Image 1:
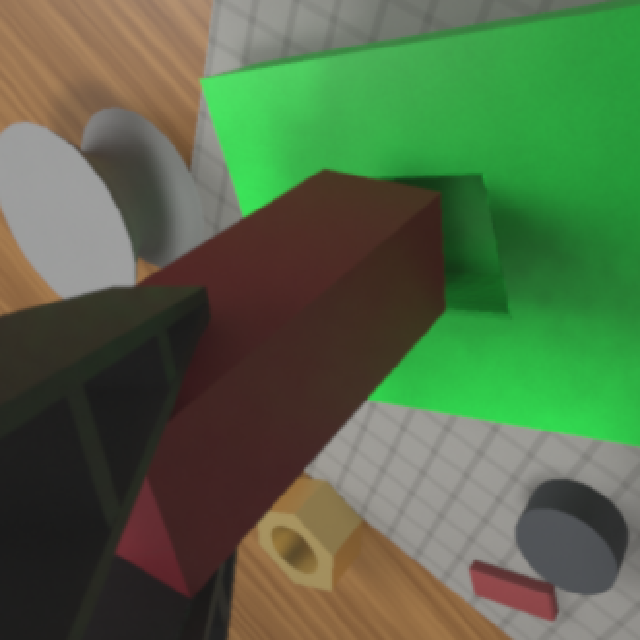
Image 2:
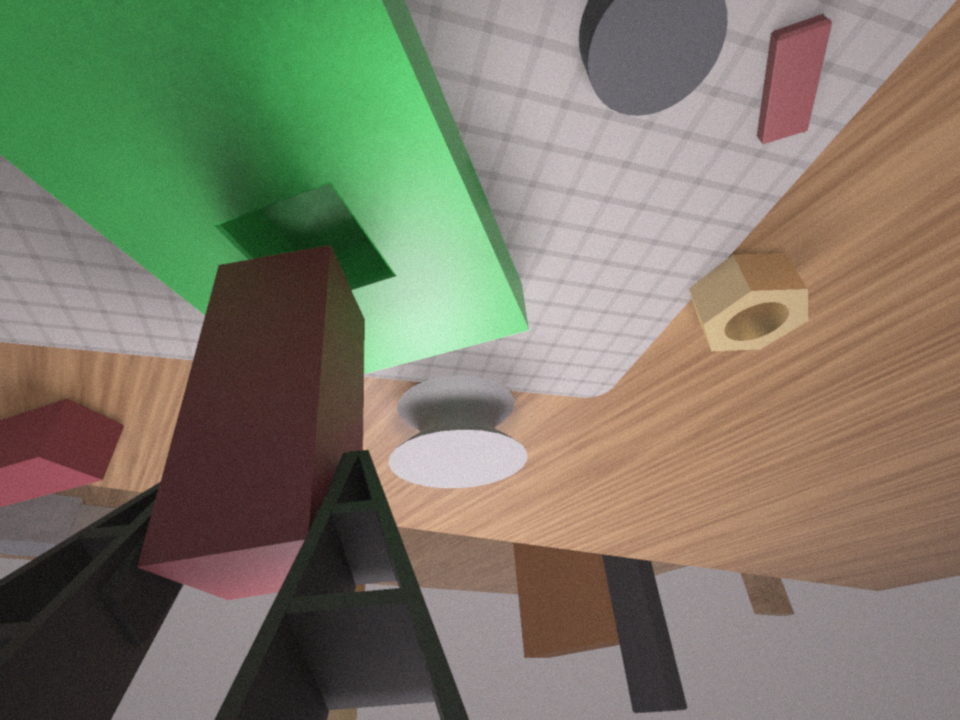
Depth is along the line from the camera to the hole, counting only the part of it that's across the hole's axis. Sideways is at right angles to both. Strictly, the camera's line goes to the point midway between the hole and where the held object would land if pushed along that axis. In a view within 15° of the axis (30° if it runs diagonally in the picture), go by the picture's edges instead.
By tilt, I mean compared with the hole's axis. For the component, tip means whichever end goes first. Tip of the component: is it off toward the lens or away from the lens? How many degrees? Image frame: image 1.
Toward the lens, 2°

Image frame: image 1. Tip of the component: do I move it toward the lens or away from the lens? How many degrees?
Away from the lens, 2°

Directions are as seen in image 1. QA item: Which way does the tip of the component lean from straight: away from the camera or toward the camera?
The tip leans 2° toward the camera.

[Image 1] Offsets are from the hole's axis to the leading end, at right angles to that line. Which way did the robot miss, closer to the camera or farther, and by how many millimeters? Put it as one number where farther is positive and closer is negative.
+0.8 mm

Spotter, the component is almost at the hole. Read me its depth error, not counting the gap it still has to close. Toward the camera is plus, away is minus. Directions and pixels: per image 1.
-0.8 mm

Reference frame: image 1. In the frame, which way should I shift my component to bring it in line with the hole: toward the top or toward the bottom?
bottom

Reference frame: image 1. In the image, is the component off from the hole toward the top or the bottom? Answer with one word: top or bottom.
top

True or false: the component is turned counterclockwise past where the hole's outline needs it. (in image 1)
False

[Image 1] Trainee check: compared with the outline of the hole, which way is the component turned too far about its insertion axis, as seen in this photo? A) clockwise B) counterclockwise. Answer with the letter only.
A

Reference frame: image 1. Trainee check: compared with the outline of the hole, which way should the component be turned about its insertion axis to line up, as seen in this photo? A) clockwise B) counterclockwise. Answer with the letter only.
B

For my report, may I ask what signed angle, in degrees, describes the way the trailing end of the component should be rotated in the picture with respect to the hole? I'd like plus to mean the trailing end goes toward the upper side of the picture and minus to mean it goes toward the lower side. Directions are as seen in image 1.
+3°

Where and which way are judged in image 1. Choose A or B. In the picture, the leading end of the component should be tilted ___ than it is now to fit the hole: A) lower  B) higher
A

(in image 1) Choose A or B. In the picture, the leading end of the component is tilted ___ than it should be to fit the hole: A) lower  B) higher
B
